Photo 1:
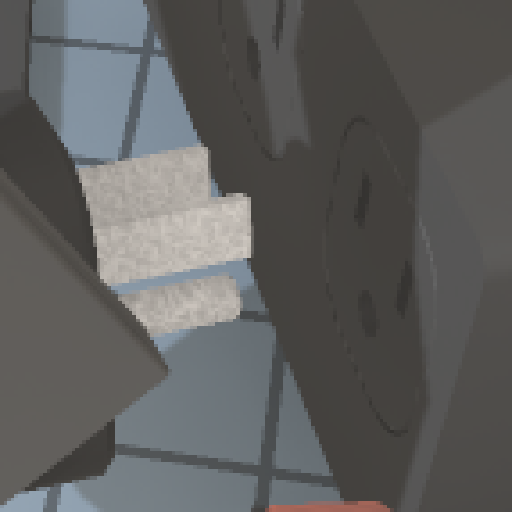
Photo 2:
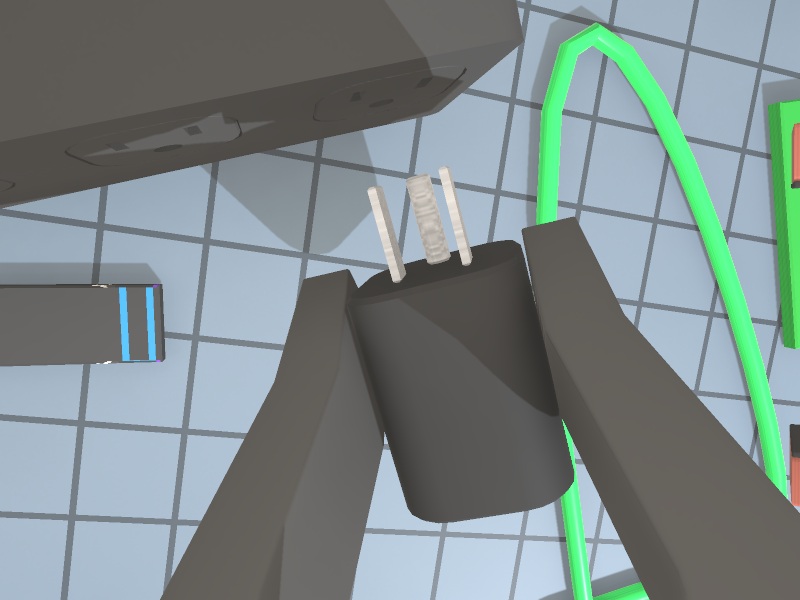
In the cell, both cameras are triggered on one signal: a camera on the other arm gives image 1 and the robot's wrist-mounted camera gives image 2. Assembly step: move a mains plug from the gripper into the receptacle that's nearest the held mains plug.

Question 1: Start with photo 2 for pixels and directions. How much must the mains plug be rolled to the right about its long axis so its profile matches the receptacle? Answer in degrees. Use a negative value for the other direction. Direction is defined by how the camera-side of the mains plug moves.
21

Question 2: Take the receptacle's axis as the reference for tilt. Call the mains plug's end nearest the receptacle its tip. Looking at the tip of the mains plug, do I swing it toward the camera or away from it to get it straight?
Away

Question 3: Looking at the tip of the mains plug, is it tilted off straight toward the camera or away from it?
Toward

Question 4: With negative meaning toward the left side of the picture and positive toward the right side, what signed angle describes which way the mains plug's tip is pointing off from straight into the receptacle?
-2°

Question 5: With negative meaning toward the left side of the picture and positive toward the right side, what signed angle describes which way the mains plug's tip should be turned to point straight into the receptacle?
+2°

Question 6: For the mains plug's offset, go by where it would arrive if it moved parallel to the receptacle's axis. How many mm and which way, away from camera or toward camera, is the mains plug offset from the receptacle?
8.1 mm toward the camera.

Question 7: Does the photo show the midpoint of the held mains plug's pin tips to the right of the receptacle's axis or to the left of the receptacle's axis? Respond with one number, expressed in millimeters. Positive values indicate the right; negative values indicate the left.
1.4

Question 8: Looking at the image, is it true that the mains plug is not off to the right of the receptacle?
No
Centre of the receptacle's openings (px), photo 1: (375, 277)
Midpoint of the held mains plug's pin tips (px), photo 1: (232, 244)
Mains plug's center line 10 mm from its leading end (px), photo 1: (136, 263)
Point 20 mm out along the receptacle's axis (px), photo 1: (190, 306)
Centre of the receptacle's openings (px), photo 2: (386, 96)
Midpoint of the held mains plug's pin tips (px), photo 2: (412, 176)
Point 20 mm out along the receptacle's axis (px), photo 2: (410, 199)
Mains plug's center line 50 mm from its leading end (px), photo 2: (478, 424)
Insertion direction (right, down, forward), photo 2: [-0.23, -0.96, -0.17]
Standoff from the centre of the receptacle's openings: 16.2 mm
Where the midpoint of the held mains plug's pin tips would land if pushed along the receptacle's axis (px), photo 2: (391, 85)
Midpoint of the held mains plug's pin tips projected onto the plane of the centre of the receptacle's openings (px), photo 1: (386, 220)

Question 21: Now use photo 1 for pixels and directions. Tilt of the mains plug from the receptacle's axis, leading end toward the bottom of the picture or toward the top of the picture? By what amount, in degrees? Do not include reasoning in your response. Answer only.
Up, 3°

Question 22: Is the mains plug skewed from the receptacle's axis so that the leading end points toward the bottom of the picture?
No

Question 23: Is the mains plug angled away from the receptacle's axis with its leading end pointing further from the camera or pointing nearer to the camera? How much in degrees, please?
0°
